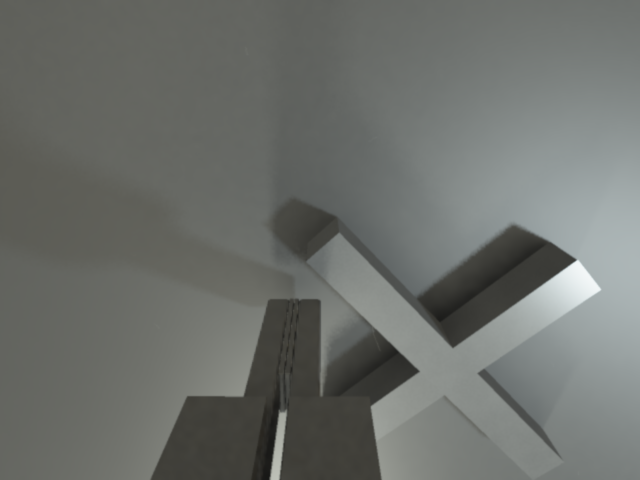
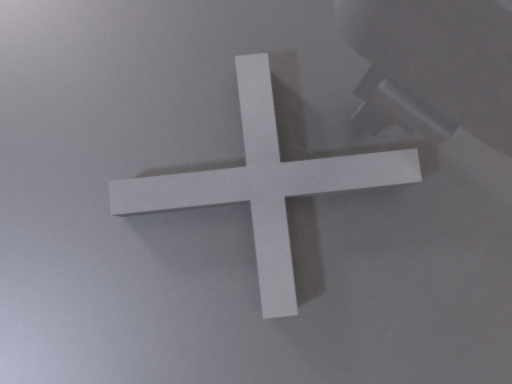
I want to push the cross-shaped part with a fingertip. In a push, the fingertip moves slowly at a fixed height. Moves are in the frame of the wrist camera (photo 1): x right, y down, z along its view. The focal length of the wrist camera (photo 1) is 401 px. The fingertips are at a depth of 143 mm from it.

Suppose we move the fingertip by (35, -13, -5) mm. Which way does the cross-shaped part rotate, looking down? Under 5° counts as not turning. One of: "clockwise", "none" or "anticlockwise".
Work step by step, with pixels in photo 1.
The push goes from (294, 314) to (394, 279).
In photo 1, it goes mostly right.
The center of mass is at (442, 357).
The push's line passes above the center of mass.
Pushing right, above the center of mass, turns it clockwise.
Answer: clockwise
